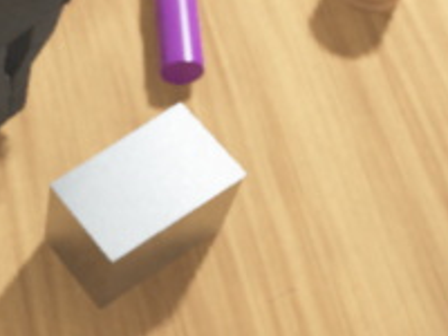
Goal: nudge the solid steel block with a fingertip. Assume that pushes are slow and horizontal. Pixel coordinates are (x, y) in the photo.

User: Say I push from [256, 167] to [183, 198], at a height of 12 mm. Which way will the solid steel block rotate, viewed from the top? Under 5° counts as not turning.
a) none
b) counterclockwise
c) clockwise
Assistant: a
